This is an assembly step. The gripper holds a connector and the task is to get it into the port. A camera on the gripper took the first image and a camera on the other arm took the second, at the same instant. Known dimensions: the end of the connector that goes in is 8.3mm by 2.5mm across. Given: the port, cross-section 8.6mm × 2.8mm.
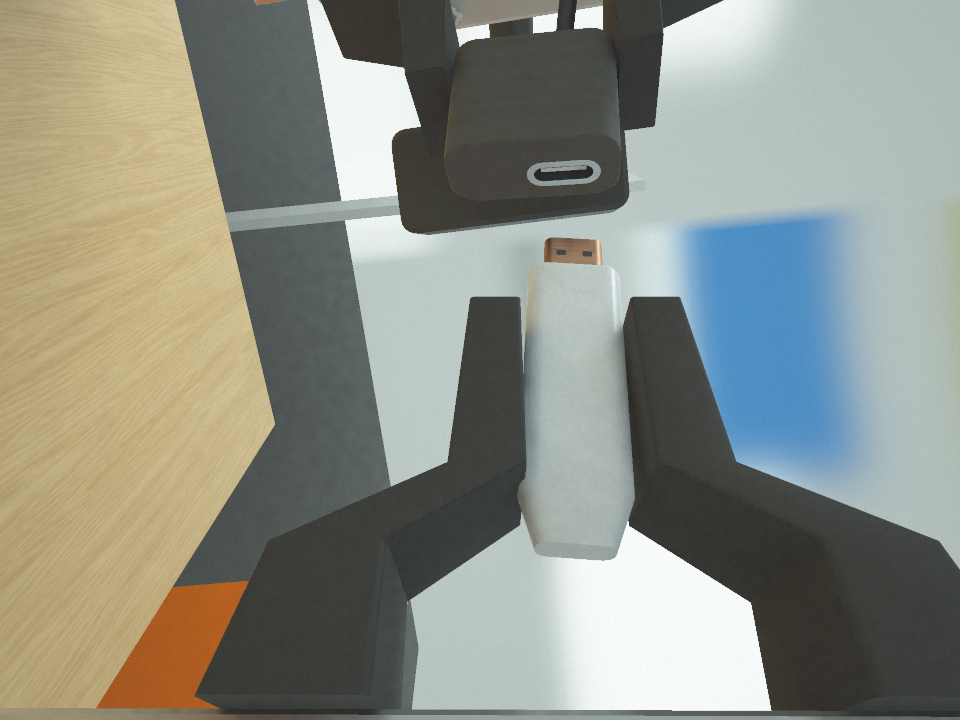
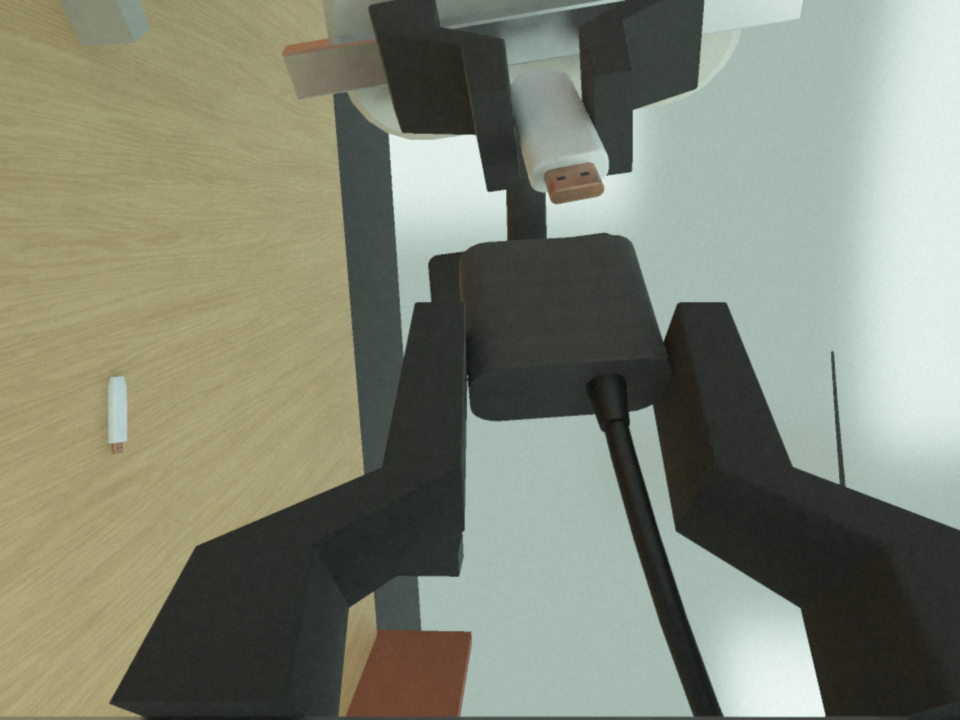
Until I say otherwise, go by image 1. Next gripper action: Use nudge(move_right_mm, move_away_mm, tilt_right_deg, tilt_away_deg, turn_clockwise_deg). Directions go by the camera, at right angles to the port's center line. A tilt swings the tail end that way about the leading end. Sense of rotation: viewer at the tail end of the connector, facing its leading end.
nudge(-1.3, -4.4, 0, 11, -9)
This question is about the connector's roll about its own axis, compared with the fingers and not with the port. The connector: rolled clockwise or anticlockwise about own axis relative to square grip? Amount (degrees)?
clockwise, 0.7 deg
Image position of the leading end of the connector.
[572, 243]
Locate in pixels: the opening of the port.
[563, 173]
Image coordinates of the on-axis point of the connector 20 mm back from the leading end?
[573, 350]
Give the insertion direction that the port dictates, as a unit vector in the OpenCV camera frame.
[0.05, -0.89, 0.45]
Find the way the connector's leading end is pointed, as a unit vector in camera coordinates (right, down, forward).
[0.08, -0.79, 0.61]
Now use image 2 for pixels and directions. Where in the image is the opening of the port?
[576, 261]
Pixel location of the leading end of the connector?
[577, 194]
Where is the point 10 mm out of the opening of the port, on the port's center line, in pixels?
[566, 215]
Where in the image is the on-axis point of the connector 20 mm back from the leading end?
[556, 136]
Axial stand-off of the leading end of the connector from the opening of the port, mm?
9 mm
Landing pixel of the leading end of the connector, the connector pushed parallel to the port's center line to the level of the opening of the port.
[588, 238]
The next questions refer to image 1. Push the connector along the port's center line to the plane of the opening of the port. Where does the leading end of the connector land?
[572, 192]
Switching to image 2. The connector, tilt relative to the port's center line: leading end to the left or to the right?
right
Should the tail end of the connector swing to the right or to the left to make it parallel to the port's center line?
right
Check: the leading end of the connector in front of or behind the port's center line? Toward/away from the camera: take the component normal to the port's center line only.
in front
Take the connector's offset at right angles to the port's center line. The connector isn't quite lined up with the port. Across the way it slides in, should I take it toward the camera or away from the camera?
away
